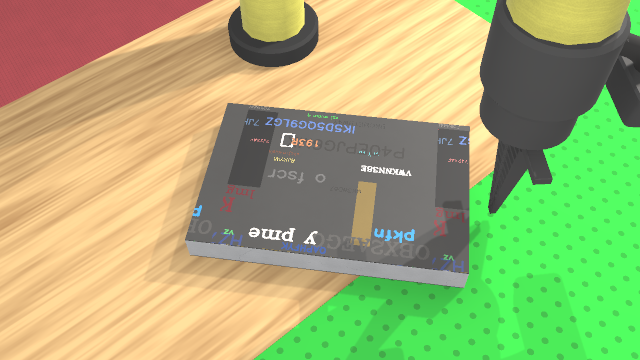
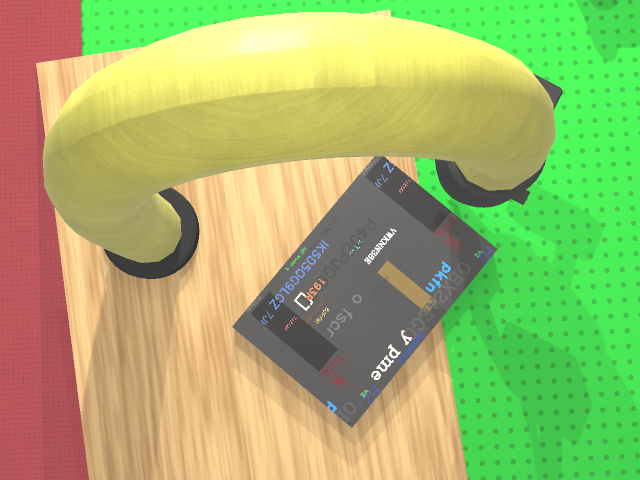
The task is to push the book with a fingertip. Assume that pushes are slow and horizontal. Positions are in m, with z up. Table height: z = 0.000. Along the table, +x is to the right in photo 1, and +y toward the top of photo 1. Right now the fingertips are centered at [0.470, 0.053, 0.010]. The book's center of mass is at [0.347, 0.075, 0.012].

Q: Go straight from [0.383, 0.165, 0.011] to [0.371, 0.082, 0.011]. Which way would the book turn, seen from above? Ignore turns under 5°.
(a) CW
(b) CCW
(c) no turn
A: a
